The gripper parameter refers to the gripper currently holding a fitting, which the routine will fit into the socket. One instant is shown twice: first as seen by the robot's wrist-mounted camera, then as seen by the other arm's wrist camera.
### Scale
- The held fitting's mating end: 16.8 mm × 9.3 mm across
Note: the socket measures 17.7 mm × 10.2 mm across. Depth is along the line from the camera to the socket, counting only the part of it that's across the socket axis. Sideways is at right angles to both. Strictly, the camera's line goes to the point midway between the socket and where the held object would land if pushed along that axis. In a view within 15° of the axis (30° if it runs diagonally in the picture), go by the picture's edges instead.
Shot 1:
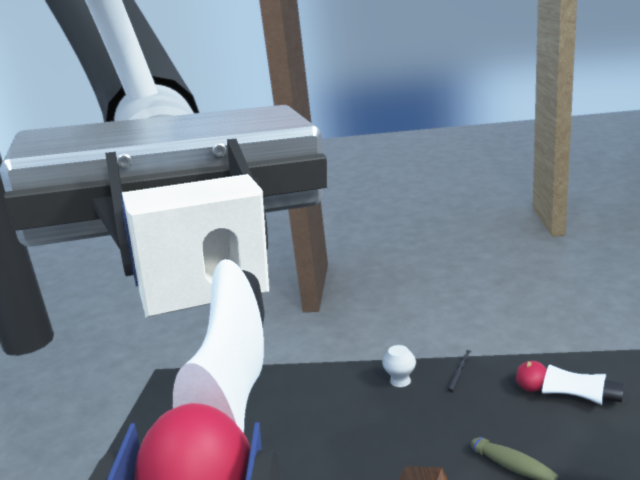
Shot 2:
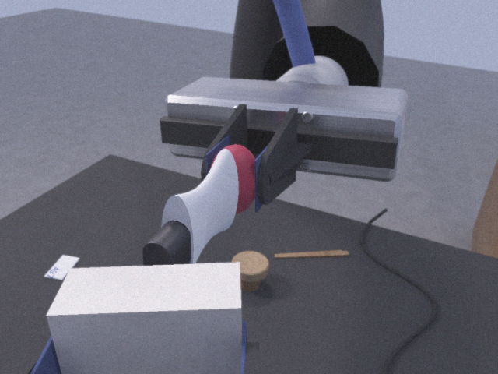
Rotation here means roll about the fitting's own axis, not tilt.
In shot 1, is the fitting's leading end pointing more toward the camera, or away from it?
away
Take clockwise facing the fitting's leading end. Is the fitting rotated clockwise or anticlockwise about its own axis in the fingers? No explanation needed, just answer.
clockwise
